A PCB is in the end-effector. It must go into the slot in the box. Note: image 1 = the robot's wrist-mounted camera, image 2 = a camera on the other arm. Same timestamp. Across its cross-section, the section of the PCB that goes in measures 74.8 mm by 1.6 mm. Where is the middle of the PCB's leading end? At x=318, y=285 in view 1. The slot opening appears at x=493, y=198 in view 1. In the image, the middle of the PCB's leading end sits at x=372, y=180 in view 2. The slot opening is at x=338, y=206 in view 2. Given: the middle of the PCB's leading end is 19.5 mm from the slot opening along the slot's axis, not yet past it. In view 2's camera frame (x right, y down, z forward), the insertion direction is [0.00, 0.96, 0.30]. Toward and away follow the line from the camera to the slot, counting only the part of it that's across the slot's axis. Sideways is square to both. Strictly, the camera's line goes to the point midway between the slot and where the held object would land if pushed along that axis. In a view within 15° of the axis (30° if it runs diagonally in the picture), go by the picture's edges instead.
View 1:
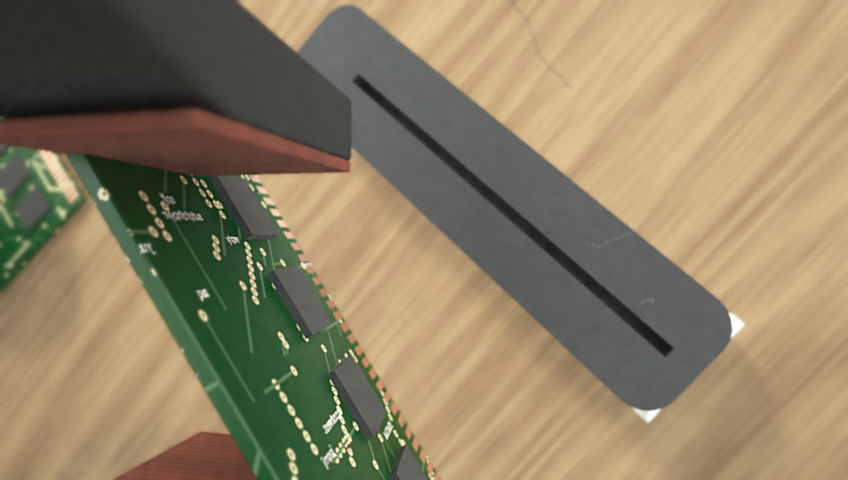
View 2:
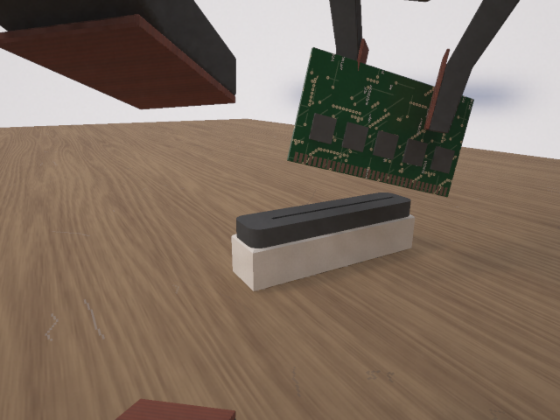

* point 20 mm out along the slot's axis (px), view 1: x=463, y=170
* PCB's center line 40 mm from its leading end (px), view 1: x=196, y=325
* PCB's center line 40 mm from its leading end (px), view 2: x=396, y=82
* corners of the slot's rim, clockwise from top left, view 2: x=273, y=217, x=390, y=196, x=393, y=197, x=275, y=218
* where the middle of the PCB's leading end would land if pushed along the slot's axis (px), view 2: x=368, y=224
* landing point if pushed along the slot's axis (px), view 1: x=370, y=292

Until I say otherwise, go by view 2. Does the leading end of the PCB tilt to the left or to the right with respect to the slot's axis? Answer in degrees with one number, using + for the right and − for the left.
-9.9

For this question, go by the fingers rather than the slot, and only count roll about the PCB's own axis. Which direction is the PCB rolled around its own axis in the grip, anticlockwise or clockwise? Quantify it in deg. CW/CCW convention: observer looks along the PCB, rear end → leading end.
anticlockwise, 31.8°

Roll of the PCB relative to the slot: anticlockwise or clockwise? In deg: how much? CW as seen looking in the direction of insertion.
clockwise, 16.0°

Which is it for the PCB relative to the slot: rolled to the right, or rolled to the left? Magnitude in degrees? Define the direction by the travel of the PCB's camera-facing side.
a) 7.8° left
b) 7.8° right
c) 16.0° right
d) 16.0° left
d

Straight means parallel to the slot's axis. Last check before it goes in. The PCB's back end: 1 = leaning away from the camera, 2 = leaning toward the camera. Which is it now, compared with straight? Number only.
1

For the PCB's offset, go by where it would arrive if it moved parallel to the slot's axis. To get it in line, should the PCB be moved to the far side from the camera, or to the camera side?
To the far side from the camera, 24 mm.

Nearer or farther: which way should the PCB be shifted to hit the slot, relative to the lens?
Farther
